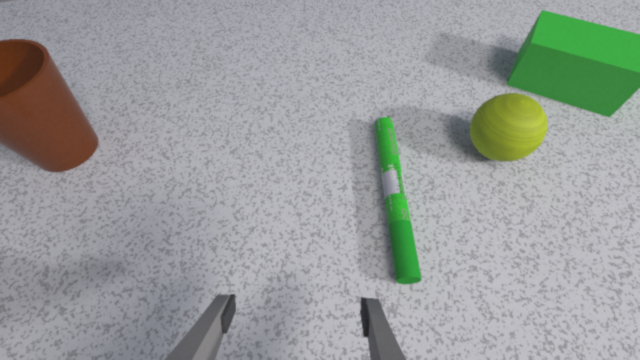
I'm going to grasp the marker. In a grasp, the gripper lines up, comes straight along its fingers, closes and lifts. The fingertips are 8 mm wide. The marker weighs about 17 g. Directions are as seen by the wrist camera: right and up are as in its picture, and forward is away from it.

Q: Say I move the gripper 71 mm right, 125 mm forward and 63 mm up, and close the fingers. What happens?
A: It's held firmly, and lifts cleanly.
